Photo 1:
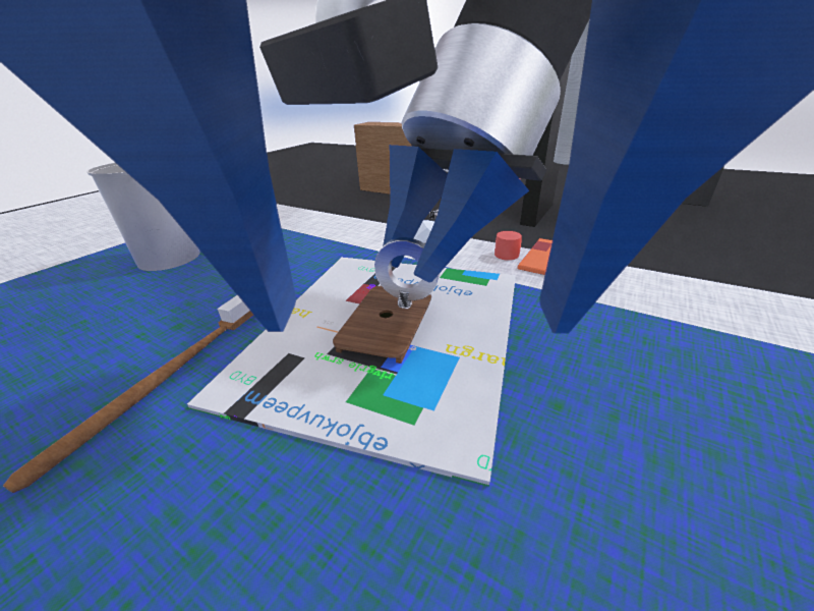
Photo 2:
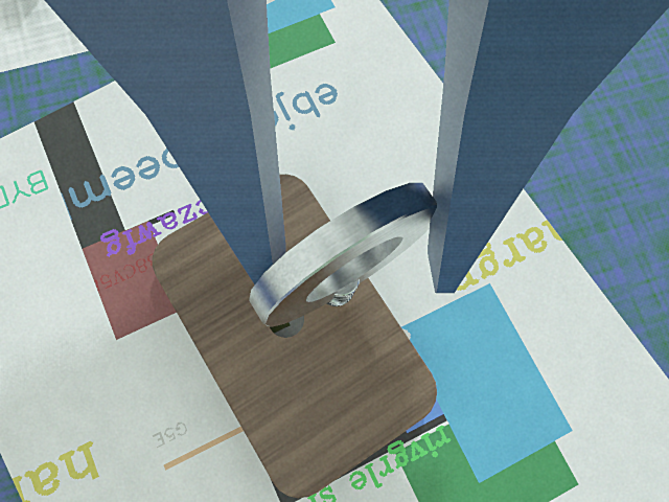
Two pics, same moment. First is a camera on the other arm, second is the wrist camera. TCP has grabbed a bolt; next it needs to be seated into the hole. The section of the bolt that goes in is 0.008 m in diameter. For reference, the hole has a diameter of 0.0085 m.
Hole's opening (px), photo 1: [386, 314]
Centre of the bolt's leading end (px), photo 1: [404, 305]
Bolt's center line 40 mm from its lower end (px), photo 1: [408, 240]
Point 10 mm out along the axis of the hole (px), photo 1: [384, 299]
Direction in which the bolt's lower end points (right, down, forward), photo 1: [-0.06, 0.83, 0.55]
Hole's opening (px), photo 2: [286, 319]
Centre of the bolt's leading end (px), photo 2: [335, 289]
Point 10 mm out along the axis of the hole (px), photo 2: [282, 313]
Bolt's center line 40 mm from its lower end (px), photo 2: [361, 222]
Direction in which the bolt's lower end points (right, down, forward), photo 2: [-0.11, 0.30, 0.95]
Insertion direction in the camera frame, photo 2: [-0.03, 0.24, 0.97]
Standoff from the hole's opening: 9.2 mm
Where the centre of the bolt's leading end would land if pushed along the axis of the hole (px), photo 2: [334, 296]
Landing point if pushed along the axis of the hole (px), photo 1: [405, 318]

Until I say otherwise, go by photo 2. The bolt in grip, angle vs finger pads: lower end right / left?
Left

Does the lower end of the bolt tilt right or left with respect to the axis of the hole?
Left

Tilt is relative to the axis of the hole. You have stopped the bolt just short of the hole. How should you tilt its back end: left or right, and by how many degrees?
Left, 4°

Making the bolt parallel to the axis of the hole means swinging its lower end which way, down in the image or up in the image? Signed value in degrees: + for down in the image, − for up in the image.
-4

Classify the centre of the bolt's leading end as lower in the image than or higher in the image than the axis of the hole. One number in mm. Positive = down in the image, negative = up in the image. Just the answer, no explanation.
-5.5

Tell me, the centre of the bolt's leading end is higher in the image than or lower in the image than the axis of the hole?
Higher

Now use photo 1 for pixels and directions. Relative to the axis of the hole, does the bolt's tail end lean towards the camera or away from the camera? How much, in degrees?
Towards, 1°

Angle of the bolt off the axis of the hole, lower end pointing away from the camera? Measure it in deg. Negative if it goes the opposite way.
1
